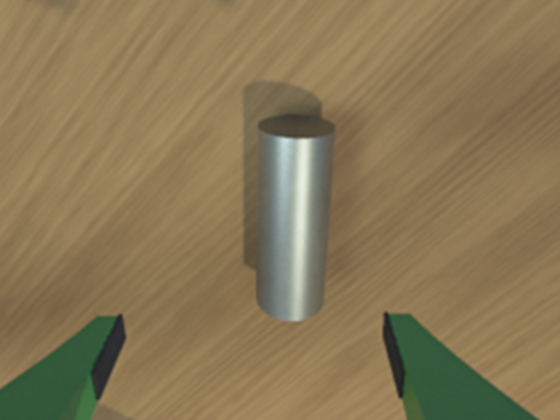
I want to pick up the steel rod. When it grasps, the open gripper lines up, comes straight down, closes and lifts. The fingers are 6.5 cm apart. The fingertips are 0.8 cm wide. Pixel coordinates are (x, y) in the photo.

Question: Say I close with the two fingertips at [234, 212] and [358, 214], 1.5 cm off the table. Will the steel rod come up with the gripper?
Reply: Yes
